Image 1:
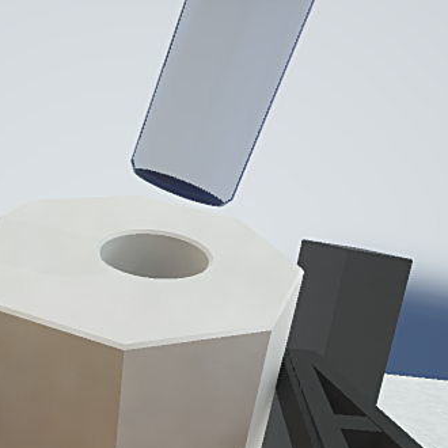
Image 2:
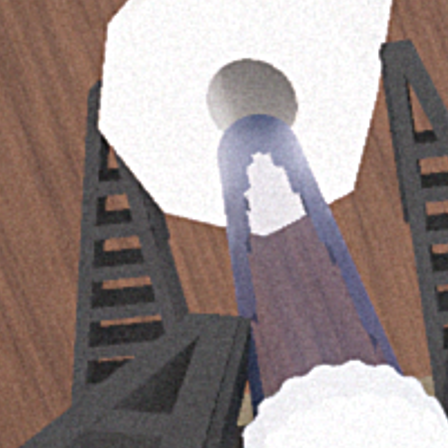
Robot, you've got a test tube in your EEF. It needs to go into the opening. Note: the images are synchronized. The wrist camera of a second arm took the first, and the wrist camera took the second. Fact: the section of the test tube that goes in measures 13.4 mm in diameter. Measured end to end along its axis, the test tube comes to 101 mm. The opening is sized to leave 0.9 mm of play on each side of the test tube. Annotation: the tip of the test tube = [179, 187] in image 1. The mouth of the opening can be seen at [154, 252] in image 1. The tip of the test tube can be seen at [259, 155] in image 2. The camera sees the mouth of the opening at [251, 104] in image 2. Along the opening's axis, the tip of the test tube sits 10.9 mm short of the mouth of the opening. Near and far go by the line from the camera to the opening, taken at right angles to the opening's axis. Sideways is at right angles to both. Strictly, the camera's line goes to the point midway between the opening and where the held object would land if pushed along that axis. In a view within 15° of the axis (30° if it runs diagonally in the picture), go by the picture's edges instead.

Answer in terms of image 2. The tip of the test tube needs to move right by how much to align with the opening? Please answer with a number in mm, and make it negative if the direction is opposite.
-4.0
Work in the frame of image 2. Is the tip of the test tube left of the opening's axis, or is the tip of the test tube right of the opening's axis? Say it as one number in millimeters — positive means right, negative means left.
4.0
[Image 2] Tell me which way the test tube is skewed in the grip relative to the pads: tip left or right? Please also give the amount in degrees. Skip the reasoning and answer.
Left, 10°
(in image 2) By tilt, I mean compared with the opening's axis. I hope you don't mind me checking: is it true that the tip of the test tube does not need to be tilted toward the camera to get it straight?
No
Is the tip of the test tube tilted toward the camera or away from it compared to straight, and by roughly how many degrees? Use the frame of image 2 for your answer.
Away from the camera, 14°
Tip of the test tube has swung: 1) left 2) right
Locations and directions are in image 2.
1
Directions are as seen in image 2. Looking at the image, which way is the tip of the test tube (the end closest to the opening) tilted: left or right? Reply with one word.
left
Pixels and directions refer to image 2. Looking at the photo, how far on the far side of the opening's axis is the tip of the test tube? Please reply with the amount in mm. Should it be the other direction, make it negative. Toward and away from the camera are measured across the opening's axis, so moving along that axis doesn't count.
2.7
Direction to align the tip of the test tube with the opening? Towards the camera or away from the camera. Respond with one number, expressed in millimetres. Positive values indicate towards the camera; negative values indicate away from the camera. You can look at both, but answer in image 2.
2.7
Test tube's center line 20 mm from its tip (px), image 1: [243, 15]
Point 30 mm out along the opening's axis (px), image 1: [180, 9]
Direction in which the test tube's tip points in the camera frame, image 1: [-0.34, 0.86, 0.39]
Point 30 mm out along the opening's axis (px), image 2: [218, 184]
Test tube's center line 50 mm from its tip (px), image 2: [289, 261]
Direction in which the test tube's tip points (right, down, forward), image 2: [-0.19, -0.40, 0.90]
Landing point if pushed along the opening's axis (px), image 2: [268, 127]
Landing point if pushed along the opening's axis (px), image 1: [169, 267]
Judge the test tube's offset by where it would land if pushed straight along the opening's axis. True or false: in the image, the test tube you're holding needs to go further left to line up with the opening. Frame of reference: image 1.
True
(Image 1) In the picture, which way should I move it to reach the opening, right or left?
left
